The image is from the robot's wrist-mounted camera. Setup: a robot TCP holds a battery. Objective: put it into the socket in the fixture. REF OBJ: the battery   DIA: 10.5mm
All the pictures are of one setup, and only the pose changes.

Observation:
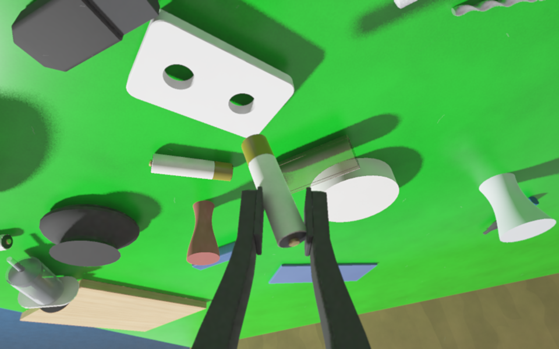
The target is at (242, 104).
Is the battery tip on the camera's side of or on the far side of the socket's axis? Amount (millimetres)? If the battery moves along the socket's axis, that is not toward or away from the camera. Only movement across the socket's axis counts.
Camera's side, 1.5 mm
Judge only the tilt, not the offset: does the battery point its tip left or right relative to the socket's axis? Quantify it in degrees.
Left, 11.8°
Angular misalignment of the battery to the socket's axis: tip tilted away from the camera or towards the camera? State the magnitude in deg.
Away, 1.0°

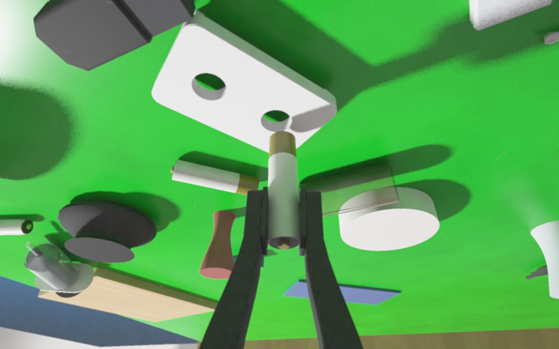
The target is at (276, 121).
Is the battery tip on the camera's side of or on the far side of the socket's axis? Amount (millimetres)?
Far side, 4.6 mm
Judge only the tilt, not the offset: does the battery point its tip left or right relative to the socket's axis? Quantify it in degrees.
Left, 1.3°
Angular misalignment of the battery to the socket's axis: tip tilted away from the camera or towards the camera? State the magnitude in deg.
Away, 0.4°

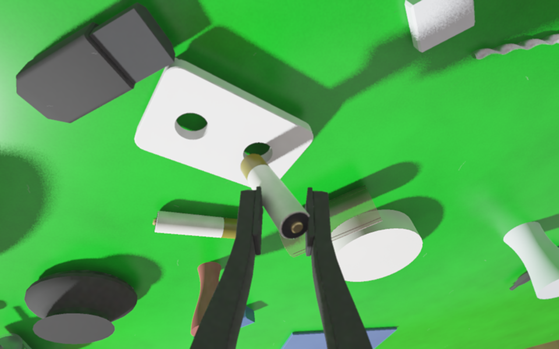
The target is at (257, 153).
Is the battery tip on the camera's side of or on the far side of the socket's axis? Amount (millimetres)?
Far side, 4.0 mm
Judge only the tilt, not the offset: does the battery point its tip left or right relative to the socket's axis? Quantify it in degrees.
Left, 14.1°
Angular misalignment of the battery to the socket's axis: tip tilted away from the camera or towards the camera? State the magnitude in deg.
Away, 13.7°

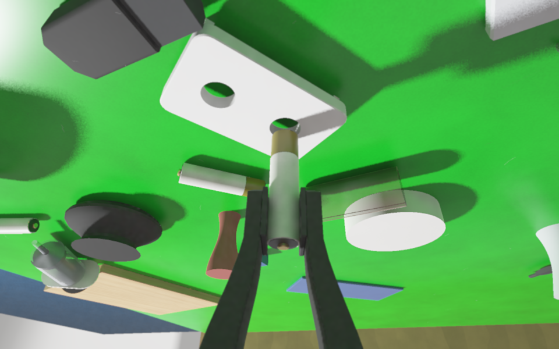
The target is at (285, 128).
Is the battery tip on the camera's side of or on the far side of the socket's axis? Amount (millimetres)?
Far side, 2.7 mm
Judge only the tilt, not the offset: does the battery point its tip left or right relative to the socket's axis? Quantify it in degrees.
Left, 0.1°
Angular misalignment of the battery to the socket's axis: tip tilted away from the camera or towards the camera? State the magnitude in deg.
Towards, 0.3°

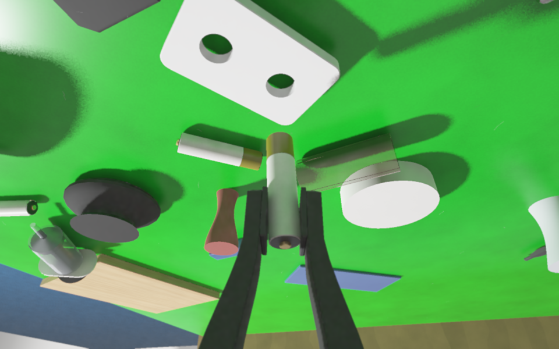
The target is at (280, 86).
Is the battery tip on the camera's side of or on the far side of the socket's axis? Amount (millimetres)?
Far side, 11.1 mm
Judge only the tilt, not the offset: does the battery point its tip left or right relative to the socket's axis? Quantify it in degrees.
Left, 2.6°
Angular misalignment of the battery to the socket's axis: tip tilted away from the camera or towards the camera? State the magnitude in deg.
Away, 1.2°

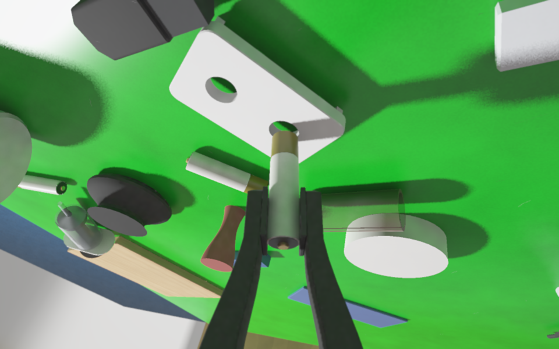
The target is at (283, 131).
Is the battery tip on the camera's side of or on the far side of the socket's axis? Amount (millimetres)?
Far side, 0.8 mm
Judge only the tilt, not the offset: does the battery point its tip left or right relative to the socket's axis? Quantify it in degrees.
Left, 11.3°
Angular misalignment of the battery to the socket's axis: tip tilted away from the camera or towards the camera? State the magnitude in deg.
Away, 2.4°

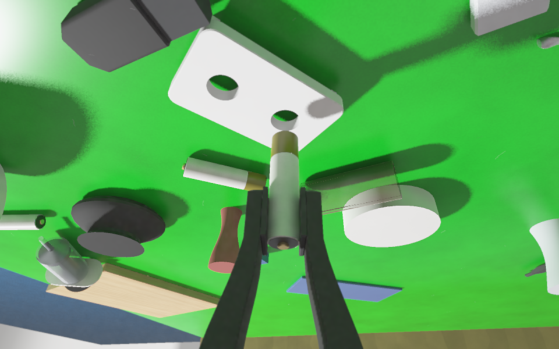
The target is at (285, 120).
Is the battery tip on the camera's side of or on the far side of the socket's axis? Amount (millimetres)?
0.0 mm
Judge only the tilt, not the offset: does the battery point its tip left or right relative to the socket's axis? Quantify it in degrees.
0.0°
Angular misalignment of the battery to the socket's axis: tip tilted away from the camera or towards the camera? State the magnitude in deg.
0.0°

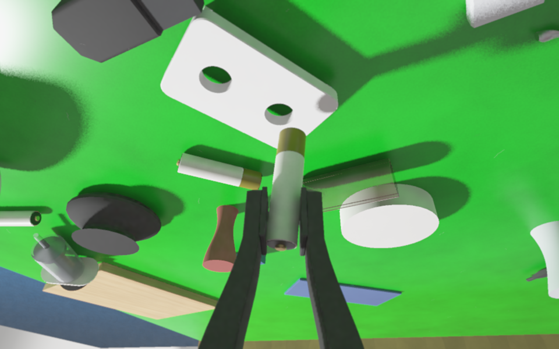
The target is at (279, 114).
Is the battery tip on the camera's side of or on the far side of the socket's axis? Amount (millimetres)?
0.0 mm
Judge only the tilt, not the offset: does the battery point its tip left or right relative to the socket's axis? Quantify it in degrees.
Right, 4.0°
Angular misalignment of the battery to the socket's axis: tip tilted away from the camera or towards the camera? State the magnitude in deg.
Towards, 6.5°
